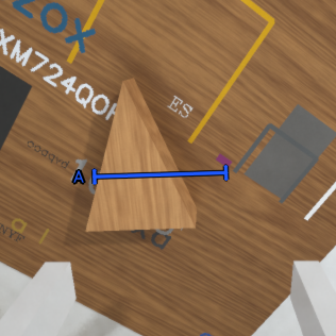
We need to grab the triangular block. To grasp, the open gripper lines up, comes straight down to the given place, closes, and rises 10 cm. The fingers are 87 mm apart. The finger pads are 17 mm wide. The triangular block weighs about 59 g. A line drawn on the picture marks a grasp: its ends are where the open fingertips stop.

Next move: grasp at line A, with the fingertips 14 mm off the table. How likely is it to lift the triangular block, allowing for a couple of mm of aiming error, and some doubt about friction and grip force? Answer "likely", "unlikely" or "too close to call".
likely
